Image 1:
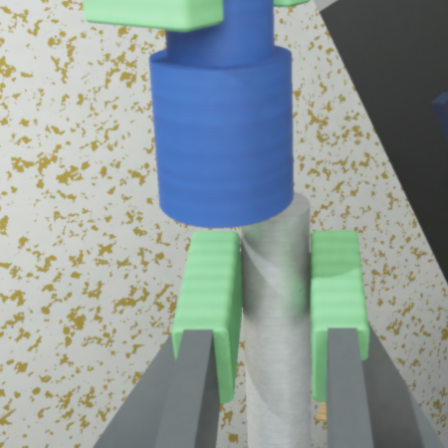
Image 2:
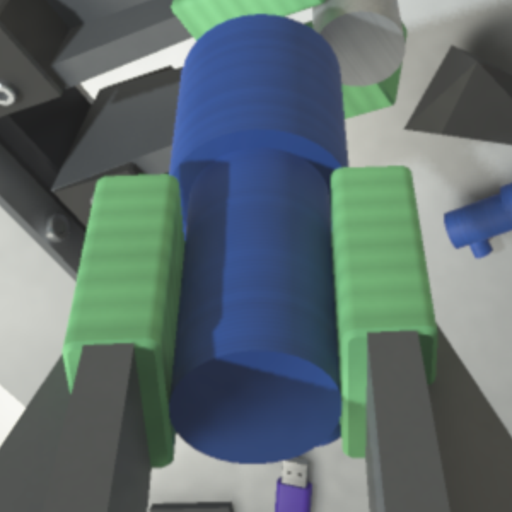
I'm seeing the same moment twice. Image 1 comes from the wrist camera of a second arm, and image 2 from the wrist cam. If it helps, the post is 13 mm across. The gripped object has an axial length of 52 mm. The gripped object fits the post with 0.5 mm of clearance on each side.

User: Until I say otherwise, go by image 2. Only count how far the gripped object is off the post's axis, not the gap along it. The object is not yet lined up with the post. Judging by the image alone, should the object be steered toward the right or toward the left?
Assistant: Toward the right
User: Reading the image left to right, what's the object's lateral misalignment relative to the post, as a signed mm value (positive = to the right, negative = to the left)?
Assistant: -13.8 mm
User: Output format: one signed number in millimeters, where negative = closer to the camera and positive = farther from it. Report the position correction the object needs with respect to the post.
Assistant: 0.7
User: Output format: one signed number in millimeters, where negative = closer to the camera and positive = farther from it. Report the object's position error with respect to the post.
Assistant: -0.7
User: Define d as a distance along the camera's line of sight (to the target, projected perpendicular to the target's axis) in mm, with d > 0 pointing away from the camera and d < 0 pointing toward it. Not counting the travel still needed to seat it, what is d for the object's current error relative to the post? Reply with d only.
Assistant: -0.7
